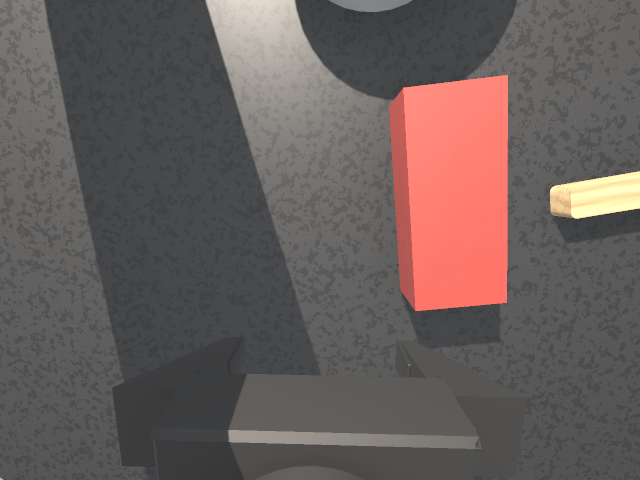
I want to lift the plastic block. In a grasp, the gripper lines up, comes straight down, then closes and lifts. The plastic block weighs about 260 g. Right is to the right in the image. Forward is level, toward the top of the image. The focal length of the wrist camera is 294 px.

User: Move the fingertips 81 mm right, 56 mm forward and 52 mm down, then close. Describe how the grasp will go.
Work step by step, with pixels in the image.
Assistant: Open fingertips: (382, 232) and (503, 234)
Their height above the table: 21 mm
Way in: clear.
The fingers overlap it by 18 mm from their tips.
Width at the pads: 58 mm
Once gripped, the pads press on it about 5° from head-on.
Weight: about 260 g
Center of mass: (445, 200), 22 mm horizontally from the middle of where it's gripped
The pads can hold that.
Answer: It's held firmly, and lifts cleanly.
